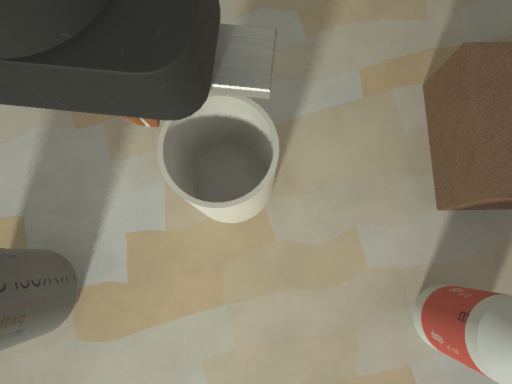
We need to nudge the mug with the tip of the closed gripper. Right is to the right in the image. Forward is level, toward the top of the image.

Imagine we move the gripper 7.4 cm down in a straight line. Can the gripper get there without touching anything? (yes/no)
no
